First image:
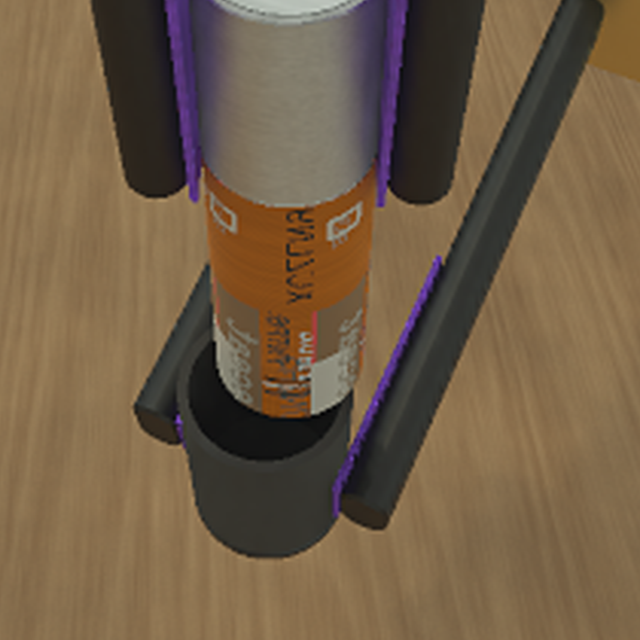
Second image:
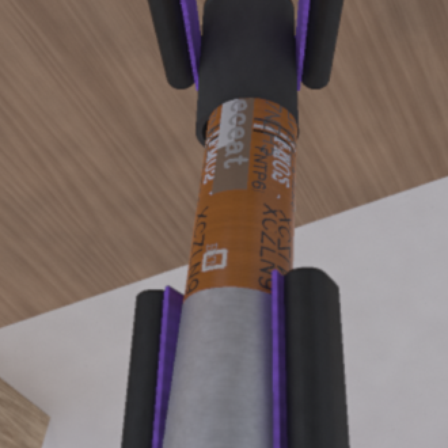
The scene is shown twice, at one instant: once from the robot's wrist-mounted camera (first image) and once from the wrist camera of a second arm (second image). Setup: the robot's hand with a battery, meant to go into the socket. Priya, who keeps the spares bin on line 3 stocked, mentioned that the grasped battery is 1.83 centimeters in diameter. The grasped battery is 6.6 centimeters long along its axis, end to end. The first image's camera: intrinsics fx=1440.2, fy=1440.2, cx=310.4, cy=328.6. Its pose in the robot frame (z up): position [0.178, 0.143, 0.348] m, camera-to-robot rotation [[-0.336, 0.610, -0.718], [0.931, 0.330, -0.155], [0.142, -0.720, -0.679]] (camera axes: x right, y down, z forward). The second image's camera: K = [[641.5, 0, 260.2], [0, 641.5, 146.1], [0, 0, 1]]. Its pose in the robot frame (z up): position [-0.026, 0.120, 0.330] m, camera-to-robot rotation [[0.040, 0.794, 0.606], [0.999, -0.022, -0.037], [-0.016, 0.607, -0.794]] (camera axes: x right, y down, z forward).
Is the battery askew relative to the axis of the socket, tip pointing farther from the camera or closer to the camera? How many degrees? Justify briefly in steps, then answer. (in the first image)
Tip at (290, 356)
50 mm back along its center line: (289, 71)
If it were straight, that would be at (288, 127)
The difference has a component of 59.1 px farther from the camera
At about 8.59 px/mm, that's 59.1 / 8.59 = 6.9 mm
Its tail end leans asin(6.9 / 50) = 8° that way, so its tip points closer to the camera
Answer: Closer, 8°

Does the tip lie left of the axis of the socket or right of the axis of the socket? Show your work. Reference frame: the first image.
Tip at (290, 356), socket at (265, 388)
Gap along the axis ≈ 1.3 mm
Pushed straight in, it lands at (290, 361)
Its miss has a component of 25.4 px right
Scale that way ≈ 7.96 px/mm
Offset = 25.4 / 7.96 = 3.2 mm
Answer: Right

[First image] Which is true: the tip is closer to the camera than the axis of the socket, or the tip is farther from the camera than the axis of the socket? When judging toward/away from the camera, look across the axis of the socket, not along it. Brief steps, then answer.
The first image: tip at (290, 356), socket at (265, 388)
The second image: tip at (252, 126), socket at (247, 134)
Let g be the gap along the axis, d the offset away from the first image's camera, and s the offset to the right in the first image
s ≈ 3.2 mm
In the first image it looks 3.9 mm out along the axis: 0.41 g + 0.91 d - 0.02 s = 3.9
In the second image it looks -1.5 mm out along the axis: 0.84 g - 0.48 d - 0.24 s = -1.5
Solving: g = 1.3 mm, d = 3.8 mm
Answer: Farther
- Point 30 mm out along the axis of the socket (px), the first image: (260, 272)
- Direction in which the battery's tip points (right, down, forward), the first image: [-0.01, 0.57, 0.82]
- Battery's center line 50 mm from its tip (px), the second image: (232, 368)
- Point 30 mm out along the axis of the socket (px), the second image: (245, 267)
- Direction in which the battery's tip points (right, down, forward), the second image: [0.06, -0.78, 0.62]
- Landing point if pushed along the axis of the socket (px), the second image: (252, 121)

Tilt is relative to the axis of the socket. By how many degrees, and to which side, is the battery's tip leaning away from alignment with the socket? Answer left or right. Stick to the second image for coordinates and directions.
3 degrees, right

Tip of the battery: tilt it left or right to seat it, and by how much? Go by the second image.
Left by 3°
